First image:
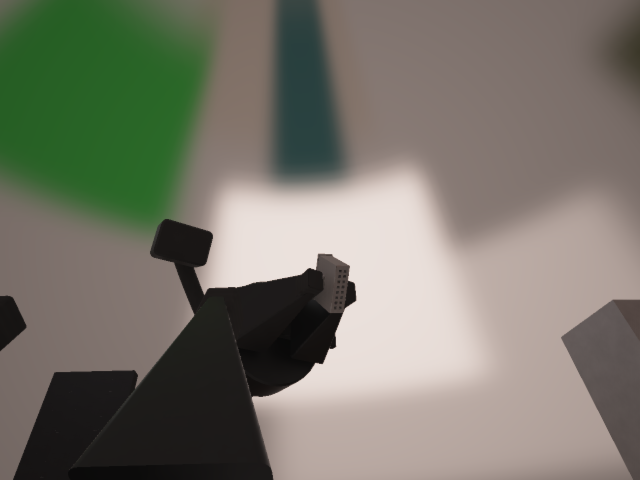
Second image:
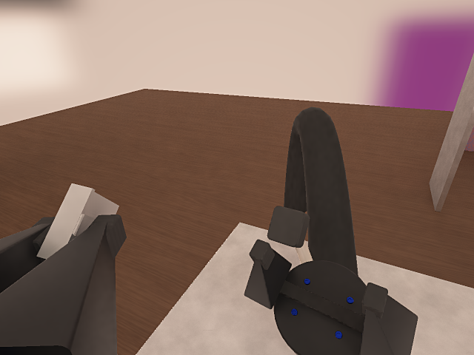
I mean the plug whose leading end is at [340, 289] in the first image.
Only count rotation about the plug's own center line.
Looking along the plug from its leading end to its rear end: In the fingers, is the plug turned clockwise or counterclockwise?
Counterclockwise
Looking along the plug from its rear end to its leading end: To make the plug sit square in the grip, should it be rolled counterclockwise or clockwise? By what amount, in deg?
16° counterclockwise
